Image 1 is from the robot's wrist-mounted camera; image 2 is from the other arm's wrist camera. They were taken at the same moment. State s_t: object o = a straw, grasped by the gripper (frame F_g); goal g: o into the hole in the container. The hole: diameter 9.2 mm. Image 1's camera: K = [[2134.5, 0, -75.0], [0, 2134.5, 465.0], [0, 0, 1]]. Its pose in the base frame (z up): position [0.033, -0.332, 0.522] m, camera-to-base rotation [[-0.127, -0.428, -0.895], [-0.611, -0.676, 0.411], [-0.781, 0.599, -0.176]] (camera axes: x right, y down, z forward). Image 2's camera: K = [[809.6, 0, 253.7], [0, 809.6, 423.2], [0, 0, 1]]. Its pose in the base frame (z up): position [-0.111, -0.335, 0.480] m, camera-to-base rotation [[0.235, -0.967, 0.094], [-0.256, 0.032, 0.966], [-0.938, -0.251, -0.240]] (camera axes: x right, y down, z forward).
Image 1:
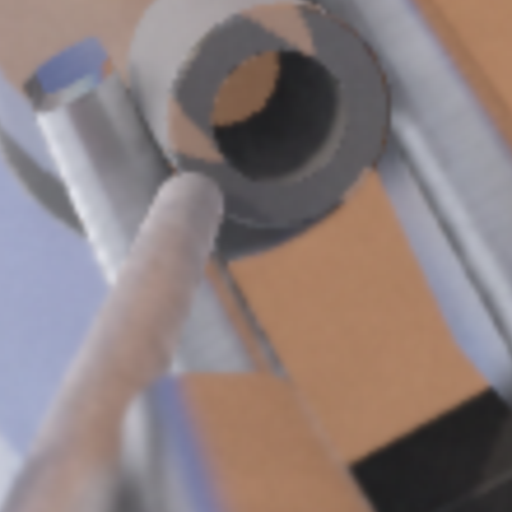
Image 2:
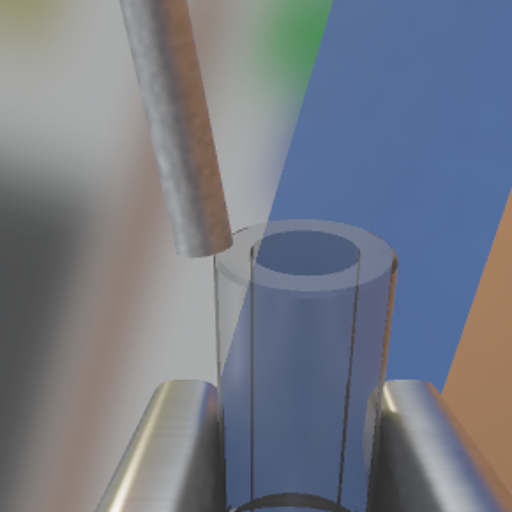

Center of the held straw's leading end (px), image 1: (189, 206)
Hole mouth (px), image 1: (279, 117)
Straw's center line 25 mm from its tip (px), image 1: (156, 286)
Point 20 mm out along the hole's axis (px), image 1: (332, 163)
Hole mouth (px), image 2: (305, 251)
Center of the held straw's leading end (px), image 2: (205, 247)
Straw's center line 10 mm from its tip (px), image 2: (178, 118)
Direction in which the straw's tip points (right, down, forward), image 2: [0.17, 0.85, 0.50]
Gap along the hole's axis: 1 mm
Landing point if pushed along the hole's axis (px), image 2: (205, 261)
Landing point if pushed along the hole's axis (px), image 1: (187, 202)
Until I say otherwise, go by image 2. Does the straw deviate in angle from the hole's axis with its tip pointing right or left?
Right
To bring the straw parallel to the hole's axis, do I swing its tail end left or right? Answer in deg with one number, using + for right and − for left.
+10
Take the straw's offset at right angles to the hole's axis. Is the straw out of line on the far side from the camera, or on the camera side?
On the camera side, 2 mm.
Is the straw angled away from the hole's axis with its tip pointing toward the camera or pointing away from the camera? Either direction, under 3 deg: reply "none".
Toward
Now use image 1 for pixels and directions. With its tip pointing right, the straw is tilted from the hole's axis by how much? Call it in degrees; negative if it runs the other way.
+11
